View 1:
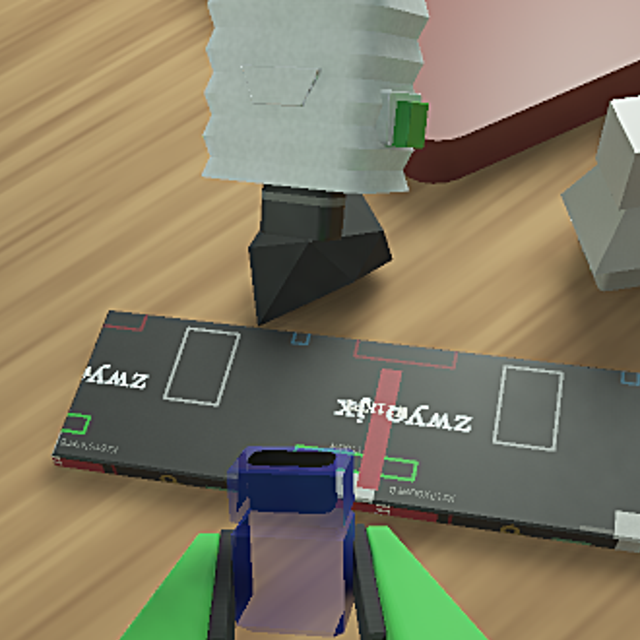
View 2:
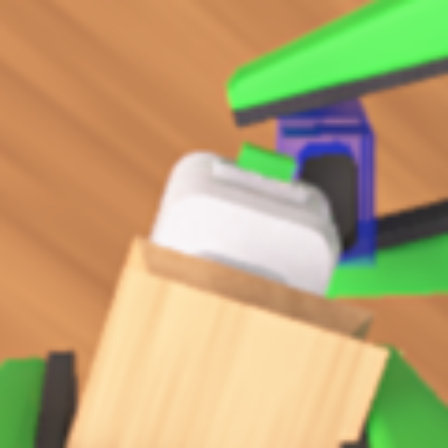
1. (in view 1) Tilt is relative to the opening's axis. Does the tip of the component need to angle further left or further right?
Further right
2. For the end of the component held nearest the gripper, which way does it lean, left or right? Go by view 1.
right
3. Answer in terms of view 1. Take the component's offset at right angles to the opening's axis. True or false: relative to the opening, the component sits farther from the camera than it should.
True
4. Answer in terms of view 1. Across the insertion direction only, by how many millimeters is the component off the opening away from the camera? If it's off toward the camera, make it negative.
+11.9 mm
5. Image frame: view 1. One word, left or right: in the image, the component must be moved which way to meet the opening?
left
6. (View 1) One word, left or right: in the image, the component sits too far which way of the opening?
right
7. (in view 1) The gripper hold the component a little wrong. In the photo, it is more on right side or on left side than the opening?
Right side
